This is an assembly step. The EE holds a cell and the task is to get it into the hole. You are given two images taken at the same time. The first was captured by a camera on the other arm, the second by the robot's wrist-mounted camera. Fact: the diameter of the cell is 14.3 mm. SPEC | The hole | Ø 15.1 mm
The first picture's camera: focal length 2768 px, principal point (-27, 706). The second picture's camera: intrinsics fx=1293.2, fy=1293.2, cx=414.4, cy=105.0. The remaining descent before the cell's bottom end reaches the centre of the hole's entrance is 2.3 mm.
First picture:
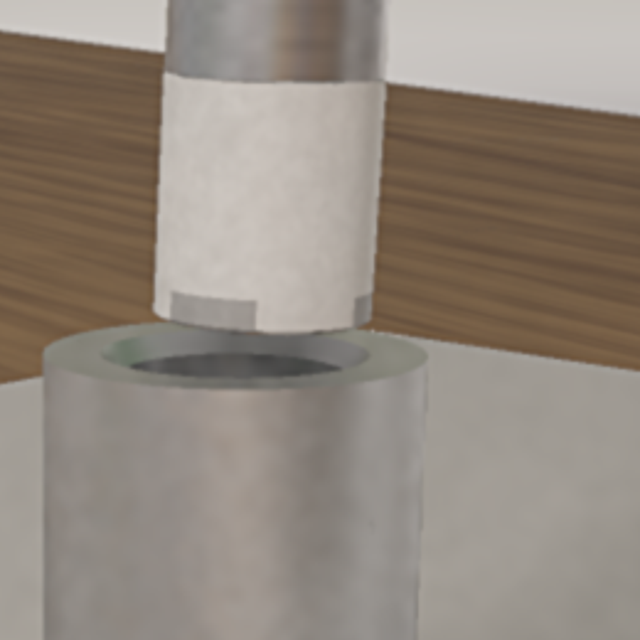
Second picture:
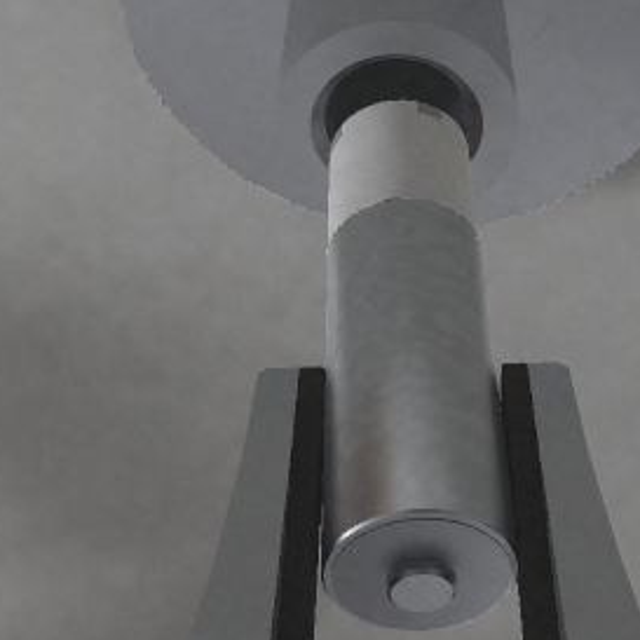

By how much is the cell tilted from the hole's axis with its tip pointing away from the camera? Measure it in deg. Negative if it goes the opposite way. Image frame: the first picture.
-1
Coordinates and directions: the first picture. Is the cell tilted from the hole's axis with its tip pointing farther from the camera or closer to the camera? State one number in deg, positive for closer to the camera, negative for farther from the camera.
1
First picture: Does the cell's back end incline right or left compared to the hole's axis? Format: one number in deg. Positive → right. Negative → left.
2
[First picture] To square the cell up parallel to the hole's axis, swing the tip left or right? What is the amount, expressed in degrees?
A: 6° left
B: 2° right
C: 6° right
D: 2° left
B
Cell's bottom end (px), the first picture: (261, 319)
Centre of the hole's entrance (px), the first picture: (234, 353)
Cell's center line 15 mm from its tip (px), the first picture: (273, 88)
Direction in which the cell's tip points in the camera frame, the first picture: [-0.02, 0.96, 0.29]
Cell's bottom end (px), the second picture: (399, 154)
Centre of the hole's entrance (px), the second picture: (396, 127)
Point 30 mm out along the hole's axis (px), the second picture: (397, 330)
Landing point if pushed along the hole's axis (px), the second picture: (399, 141)
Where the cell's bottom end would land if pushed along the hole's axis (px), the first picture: (260, 354)
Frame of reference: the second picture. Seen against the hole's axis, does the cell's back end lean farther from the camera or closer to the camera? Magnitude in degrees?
Farther, 1°
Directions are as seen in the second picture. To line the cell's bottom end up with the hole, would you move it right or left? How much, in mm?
0 mm
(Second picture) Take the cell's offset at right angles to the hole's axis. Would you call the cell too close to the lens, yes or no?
No
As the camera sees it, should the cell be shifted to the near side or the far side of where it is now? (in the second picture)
the near side
